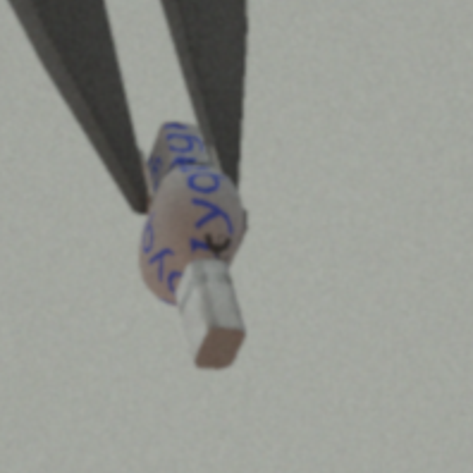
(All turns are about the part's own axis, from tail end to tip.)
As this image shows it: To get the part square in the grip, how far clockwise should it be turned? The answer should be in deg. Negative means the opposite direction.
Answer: -10

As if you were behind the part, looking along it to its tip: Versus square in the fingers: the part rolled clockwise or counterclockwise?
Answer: counterclockwise
